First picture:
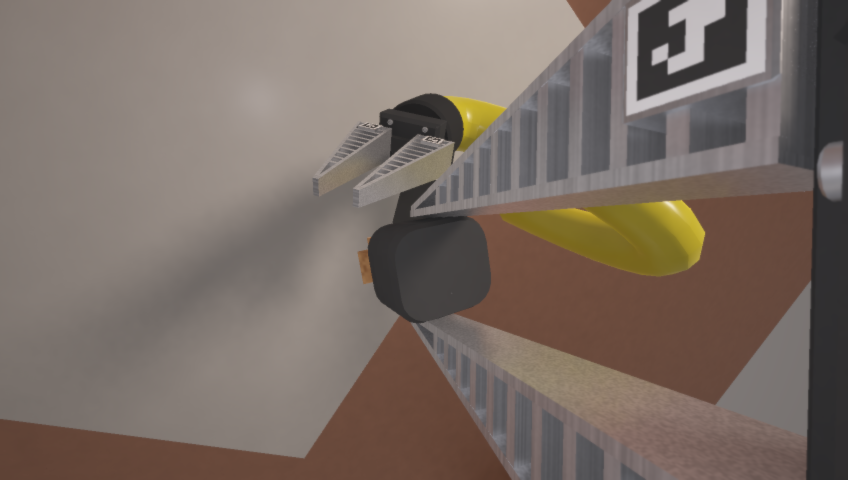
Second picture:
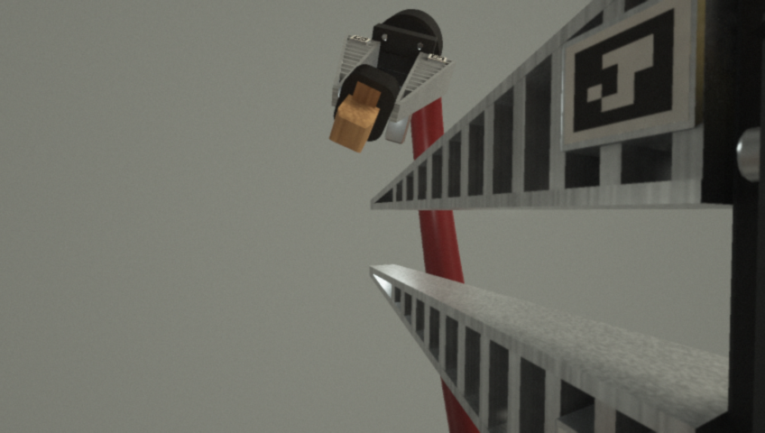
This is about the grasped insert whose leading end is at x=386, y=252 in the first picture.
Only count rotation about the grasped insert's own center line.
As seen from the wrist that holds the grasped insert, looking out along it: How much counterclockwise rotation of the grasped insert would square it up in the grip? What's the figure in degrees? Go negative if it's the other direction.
-12

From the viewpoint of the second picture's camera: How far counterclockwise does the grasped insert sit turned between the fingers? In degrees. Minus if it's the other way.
-12

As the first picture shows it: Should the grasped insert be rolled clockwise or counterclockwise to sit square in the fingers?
Clockwise

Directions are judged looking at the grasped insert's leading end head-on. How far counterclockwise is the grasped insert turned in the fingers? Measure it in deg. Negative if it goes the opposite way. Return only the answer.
-12

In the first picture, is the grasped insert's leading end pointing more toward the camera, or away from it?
Away
